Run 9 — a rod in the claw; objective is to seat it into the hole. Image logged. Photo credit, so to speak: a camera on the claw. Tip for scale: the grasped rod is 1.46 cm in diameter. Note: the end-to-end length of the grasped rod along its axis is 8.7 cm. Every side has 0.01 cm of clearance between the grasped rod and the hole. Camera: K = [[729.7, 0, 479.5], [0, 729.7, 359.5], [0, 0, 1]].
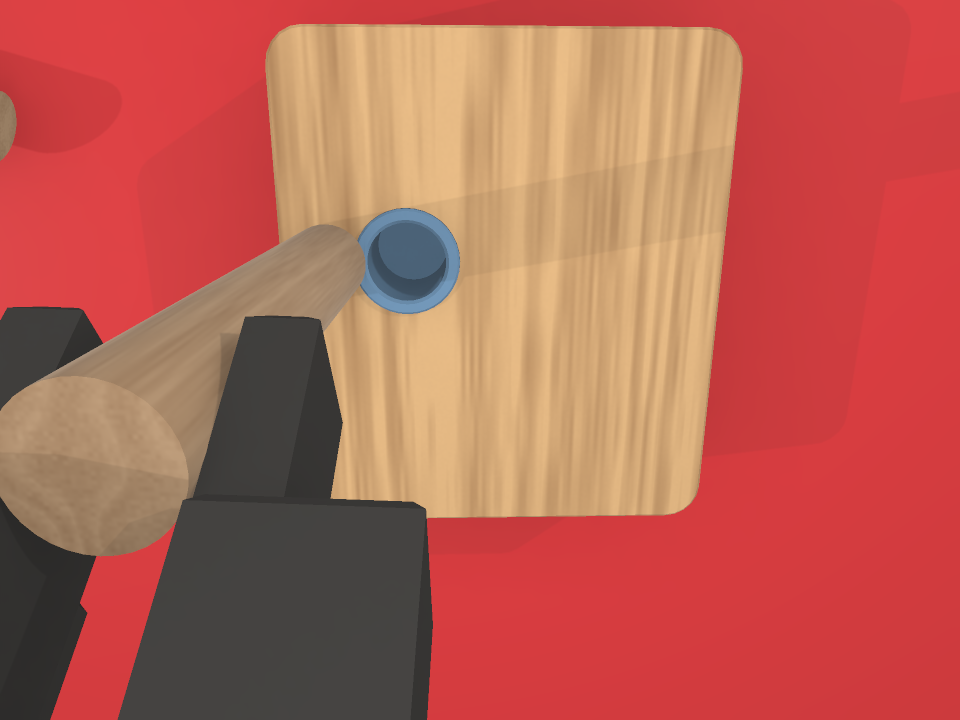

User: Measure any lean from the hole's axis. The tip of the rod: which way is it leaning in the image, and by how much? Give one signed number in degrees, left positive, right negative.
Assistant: -2°
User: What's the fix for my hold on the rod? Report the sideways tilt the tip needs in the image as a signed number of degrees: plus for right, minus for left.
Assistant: -2°
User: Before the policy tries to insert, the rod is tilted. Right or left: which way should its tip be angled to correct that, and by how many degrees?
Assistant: Left, 2 degrees
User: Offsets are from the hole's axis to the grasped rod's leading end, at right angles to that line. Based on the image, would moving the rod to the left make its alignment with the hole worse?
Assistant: Yes
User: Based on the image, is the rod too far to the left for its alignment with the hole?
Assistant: Yes
